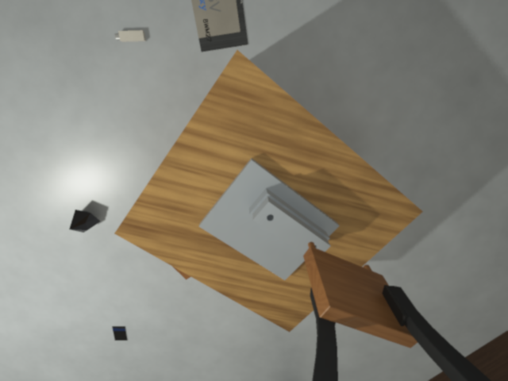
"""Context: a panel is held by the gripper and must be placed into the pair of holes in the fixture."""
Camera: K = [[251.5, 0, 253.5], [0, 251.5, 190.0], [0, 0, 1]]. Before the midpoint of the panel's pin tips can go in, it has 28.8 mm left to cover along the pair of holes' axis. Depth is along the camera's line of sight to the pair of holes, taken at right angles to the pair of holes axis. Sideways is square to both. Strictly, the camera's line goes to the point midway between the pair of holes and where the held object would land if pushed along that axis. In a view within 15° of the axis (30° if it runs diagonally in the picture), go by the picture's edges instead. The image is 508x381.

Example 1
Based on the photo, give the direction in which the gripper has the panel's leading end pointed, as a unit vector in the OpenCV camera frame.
[-0.01, -0.45, 0.90]
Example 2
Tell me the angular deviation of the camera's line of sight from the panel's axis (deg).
44
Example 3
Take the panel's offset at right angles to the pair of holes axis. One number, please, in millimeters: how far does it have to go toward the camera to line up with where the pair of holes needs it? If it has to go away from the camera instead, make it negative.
+13.4 mm
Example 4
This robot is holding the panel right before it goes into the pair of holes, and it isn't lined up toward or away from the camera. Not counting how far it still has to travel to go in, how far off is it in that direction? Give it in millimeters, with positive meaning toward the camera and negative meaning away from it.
-13.4 mm
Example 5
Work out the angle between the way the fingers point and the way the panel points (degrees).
3
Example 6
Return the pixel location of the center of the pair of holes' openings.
[292, 233]
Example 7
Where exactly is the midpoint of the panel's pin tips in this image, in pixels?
[339, 255]
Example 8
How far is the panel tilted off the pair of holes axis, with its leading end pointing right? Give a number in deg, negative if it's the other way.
3
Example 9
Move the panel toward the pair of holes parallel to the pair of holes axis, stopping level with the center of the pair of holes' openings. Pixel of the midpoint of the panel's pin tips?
[327, 234]
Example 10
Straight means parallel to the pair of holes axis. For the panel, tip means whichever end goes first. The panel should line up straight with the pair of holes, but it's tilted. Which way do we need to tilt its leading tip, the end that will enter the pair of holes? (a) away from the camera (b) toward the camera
a
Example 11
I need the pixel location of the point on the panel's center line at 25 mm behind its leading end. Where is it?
[351, 282]
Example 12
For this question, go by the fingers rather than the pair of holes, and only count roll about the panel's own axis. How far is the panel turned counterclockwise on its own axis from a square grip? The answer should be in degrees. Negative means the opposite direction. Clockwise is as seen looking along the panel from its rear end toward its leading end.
-26
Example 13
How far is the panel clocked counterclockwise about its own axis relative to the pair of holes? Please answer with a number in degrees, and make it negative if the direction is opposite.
12
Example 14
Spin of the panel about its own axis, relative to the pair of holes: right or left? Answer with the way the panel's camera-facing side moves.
left
